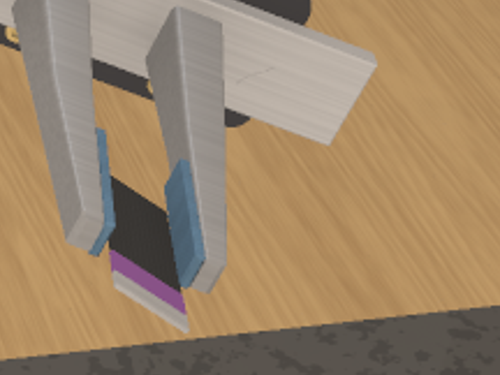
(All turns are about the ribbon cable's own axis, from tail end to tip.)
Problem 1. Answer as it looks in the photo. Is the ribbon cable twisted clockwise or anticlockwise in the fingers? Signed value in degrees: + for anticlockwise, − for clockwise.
-15
